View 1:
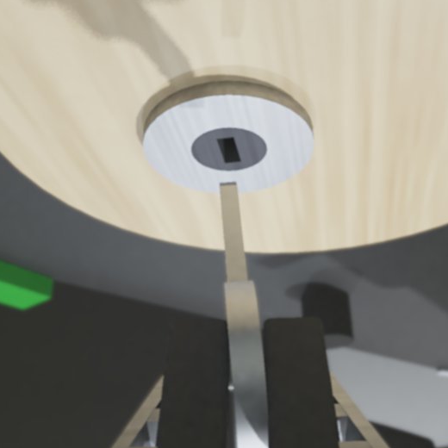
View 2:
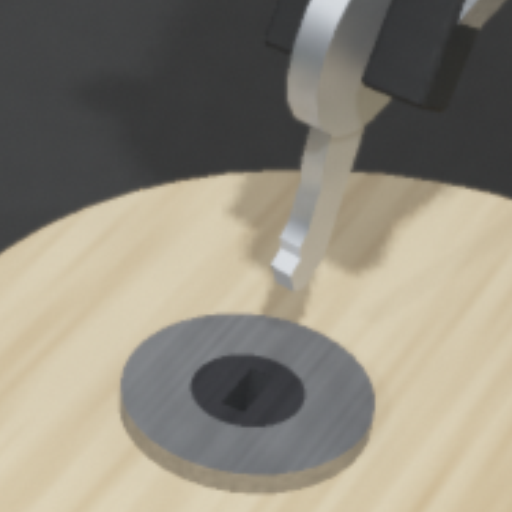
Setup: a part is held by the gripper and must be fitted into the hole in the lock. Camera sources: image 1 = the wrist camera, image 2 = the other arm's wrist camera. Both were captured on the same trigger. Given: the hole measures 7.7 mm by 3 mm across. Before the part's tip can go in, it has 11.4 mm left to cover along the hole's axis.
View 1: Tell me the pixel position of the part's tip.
[227, 186]
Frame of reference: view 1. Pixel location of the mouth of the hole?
[229, 150]
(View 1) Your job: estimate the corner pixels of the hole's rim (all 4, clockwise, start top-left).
[216, 138], [233, 136], [241, 161], [224, 163]
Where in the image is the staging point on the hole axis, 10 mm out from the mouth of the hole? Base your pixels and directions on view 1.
[230, 200]
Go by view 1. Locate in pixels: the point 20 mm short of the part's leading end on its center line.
[238, 294]
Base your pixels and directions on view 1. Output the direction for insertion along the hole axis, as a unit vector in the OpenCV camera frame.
[-0.04, -0.90, 0.43]
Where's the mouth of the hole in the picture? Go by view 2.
[247, 390]
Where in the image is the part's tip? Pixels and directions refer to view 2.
[290, 284]
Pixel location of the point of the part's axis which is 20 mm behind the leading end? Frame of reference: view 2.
[337, 126]
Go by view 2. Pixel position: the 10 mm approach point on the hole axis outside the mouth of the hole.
[256, 321]
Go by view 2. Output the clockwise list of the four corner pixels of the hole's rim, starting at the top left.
[251, 368], [274, 377], [244, 412], [221, 403]
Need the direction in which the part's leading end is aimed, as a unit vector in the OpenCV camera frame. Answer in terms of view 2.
[-0.19, 0.77, 0.61]
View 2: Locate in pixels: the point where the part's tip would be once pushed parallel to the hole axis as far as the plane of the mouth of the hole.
[279, 362]
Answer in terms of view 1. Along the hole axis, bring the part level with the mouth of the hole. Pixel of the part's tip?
[226, 127]
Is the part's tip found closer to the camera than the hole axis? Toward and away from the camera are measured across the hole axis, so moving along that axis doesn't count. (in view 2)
No
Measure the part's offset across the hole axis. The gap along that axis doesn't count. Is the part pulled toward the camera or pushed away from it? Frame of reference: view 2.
pushed
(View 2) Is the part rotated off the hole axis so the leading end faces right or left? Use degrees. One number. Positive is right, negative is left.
-8
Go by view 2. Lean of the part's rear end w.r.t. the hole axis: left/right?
Right
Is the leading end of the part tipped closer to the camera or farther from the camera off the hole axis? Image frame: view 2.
Closer
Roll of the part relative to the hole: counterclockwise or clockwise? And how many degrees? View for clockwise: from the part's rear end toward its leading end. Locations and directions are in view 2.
9 degrees clockwise
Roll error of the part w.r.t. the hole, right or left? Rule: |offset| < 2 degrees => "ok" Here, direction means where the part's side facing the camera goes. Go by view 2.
Left
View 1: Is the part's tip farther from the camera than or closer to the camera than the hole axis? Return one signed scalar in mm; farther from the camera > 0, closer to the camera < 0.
-7
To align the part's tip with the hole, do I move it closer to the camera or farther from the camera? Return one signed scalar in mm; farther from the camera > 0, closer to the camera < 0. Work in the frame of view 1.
+7
